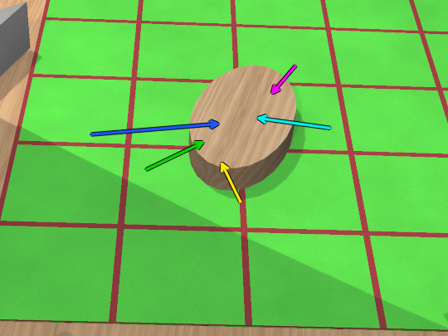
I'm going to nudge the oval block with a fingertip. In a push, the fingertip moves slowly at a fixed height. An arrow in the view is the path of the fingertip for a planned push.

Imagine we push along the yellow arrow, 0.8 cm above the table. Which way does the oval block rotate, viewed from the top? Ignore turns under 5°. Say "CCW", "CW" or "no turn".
CW
